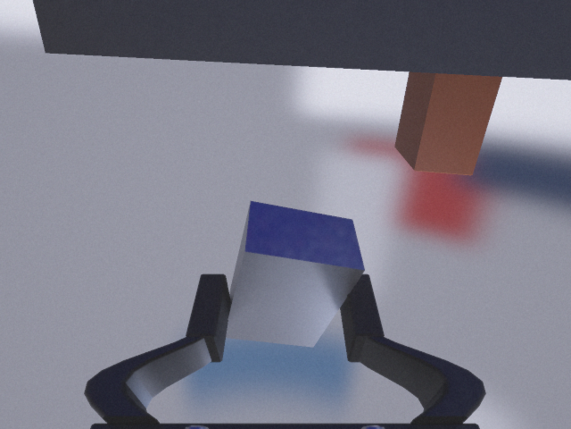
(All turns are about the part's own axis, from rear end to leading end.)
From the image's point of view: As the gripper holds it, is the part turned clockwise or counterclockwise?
Clockwise
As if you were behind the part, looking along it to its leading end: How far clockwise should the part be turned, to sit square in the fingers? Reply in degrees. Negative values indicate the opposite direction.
-14
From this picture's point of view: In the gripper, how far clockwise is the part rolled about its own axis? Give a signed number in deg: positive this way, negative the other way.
14
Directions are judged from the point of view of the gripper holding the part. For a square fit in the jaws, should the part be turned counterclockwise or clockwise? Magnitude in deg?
Counterclockwise, 14 deg
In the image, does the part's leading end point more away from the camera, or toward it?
Away
